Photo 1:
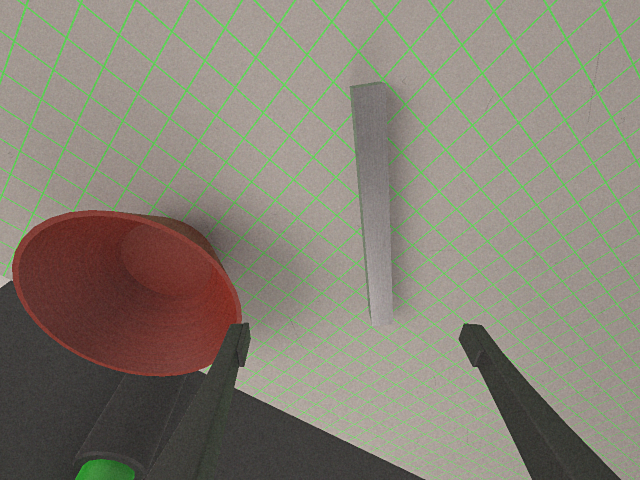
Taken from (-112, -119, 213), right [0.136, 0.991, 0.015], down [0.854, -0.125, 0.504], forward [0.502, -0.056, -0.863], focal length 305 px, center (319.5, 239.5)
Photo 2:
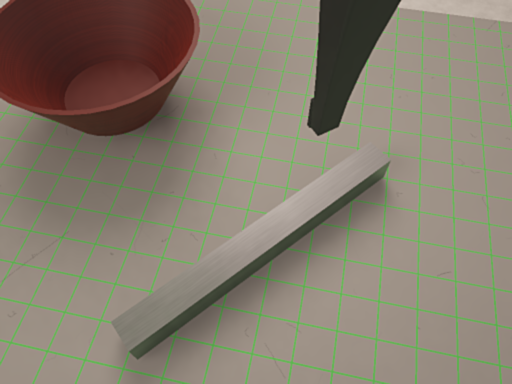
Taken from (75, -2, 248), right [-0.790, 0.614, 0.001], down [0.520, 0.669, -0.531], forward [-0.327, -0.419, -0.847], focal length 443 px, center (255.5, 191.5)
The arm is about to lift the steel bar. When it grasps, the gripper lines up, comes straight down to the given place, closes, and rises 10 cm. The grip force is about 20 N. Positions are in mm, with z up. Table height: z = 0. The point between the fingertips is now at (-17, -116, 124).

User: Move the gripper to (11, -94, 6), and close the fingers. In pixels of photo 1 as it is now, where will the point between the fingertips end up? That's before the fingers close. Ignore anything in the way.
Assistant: (369, 237)

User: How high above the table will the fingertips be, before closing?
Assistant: 6 mm

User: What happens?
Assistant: It's held firmly, and lifts cleanly.

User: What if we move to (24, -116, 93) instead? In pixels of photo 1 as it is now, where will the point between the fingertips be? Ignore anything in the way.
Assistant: (355, 338)

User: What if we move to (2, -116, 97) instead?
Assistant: (352, 315)

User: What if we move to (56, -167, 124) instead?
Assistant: (272, 435)

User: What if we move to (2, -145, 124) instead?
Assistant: (294, 366)
